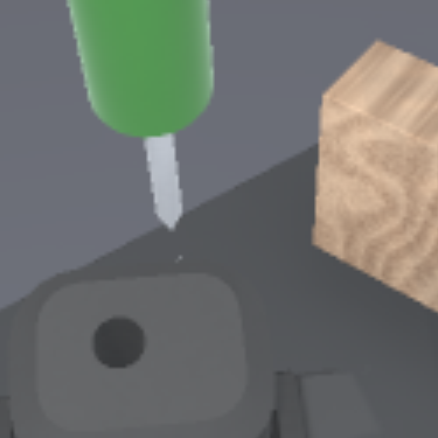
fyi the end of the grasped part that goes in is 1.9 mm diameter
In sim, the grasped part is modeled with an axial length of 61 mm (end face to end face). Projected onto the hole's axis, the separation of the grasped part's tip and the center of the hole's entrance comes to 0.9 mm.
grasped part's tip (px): [171, 227]
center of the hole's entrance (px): [119, 342]
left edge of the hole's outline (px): [92, 344]
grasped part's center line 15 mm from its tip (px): [156, 122]
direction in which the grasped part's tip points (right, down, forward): [0.03, 0.63, 0.78]
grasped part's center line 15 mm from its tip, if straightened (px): [170, 120]
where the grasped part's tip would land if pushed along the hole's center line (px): [171, 233]
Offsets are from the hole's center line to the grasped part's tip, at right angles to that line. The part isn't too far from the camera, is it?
Yes, it is.
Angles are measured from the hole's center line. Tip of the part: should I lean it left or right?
Left.
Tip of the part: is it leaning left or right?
Right.
